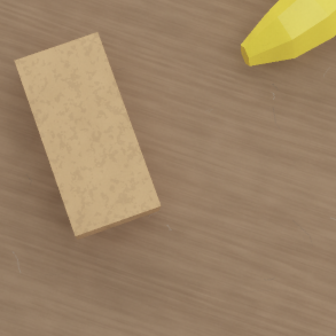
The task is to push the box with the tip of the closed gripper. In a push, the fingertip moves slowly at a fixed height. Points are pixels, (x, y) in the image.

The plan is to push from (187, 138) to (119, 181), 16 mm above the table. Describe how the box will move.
It slides, and turns clockwise by about 25° (seen from above).
